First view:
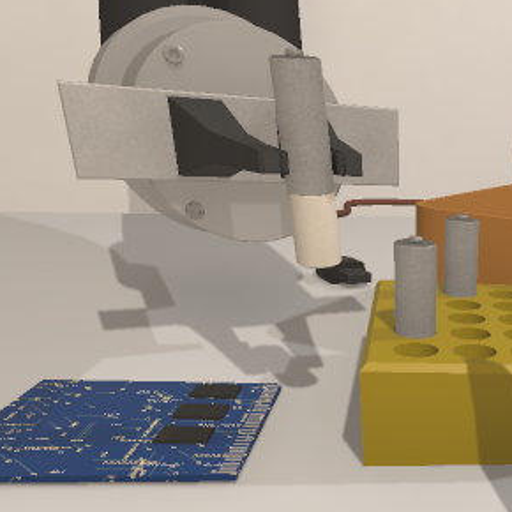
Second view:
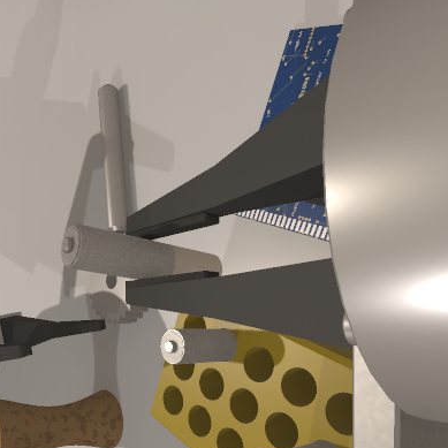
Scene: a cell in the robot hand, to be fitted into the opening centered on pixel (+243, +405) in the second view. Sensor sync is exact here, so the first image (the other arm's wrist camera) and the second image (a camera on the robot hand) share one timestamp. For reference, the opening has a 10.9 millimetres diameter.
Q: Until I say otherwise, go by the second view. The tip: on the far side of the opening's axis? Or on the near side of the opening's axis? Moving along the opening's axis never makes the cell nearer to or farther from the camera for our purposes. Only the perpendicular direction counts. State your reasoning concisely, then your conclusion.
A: The second view: tip at (209, 272), opening at (243, 405)
The first view: tip at (319, 262), opening at (466, 318)
Let g be the gap along the axis, d the offset away from the second view's camera, and s the offset downward in the second view
s ≈ -39.8 mm
In the second view it looks 1.4 mm out along the axis: 0.63 g + 0.76 d + 0.17 s = 1.4
In the first view it looks 11.7 mm out along the axis: 0.96 g - 0.24 d + 0.14 s = 11.7
Solving: g = 17.1 mm, d = -3.5 mm
Answer: near side
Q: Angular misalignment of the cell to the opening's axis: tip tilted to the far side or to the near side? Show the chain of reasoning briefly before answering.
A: If it were straight, the cell would be seen about 43° from end-on
It's seen about 48° from end-on
Its rear end leans 48 - 43 = 5° to the far side, so its tip points to the near side
Answer: near side
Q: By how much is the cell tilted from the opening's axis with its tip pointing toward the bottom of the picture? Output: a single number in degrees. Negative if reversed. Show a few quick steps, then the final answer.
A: Tip at (209, 272)
30 mm back along its center line: (120, 255)
If it were straight, that would be at (126, 263)
The difference has a component of 9.6 px toward the top of the picture
At about 4.03 px/mm, that's 9.6 / 4.03 = 2.4 mm
Its rear end leans asin(2.4 / 30) = 5° that way, so its tip points toward the bottom of the picture
Answer: 5
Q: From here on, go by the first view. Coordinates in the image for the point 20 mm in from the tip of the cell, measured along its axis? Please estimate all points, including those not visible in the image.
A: (309, 176)
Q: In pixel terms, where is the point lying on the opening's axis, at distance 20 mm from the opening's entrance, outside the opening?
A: (468, 246)
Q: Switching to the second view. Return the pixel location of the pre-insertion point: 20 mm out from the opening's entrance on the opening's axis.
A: (198, 413)
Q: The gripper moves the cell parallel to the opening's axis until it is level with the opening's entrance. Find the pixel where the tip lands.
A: (247, 277)
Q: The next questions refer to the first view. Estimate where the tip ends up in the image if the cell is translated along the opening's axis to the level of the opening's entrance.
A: (323, 329)
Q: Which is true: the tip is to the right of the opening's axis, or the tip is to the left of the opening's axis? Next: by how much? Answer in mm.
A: 37.7 mm left
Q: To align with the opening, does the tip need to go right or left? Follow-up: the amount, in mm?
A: 37.7 mm right
